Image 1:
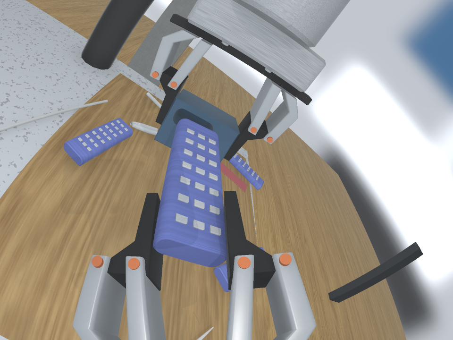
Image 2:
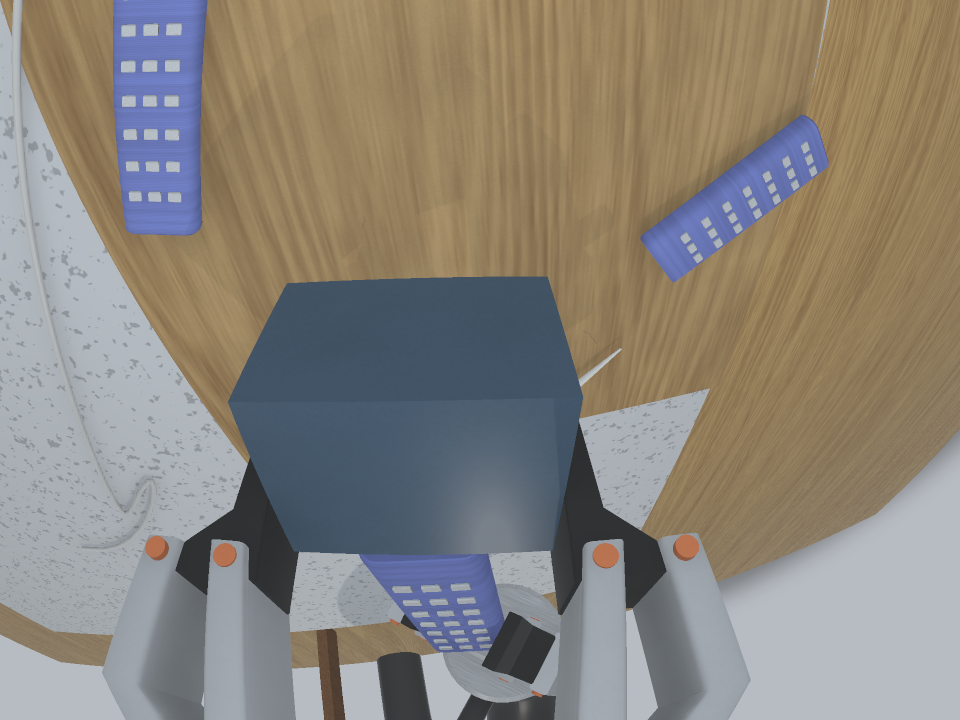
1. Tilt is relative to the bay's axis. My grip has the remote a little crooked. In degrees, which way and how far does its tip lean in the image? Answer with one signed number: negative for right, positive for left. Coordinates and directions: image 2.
8°
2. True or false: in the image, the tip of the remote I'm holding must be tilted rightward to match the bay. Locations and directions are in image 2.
True
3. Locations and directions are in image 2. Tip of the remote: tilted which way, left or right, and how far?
8° to the left
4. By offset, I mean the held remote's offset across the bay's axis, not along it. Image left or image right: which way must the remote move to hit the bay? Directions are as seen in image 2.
Image left
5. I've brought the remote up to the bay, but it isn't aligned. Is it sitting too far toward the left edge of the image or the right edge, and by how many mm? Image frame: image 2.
The right edge, 4.9 mm
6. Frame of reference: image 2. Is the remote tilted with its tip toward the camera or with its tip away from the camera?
It's tilted 6° with its tip toward the camera.
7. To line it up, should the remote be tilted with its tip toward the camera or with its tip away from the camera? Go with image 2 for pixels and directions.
Tilt it 6° with its tip away from the camera.
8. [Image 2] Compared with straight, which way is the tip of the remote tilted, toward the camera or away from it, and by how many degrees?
Toward the camera, 6°
